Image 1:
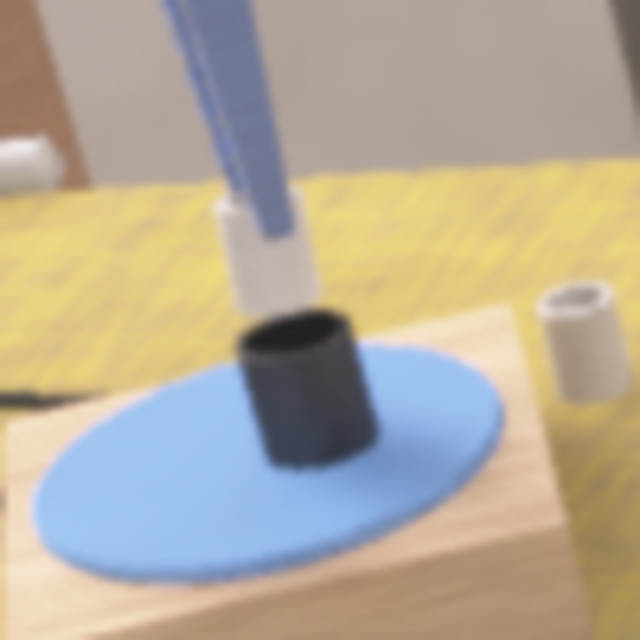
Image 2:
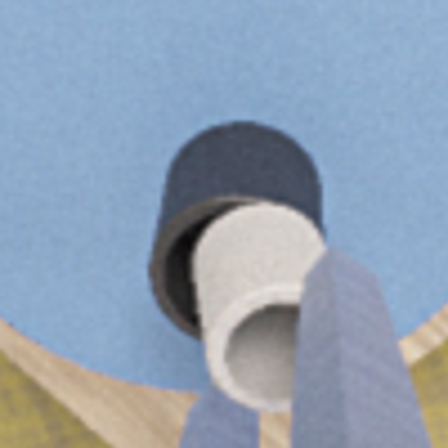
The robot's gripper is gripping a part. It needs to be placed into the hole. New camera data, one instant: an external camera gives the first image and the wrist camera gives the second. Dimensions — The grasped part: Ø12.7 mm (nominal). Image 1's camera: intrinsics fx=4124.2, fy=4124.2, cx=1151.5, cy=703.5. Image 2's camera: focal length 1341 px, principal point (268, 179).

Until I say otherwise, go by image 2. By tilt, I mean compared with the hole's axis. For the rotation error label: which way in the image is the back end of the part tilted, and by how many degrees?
Right, 8°
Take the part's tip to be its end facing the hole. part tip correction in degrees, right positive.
8
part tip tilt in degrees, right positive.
-8
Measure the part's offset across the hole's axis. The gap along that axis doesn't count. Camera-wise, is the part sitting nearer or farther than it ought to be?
nearer
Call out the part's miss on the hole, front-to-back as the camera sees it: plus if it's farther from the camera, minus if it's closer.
-4 mm
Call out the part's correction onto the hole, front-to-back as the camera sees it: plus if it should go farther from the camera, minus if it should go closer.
+4 mm
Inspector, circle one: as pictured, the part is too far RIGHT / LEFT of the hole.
Right
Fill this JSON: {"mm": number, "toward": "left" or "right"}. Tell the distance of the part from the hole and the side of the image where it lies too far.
{"mm": 2, "toward": "right"}
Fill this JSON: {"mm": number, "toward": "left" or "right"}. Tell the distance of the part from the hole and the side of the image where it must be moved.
{"mm": 2, "toward": "left"}
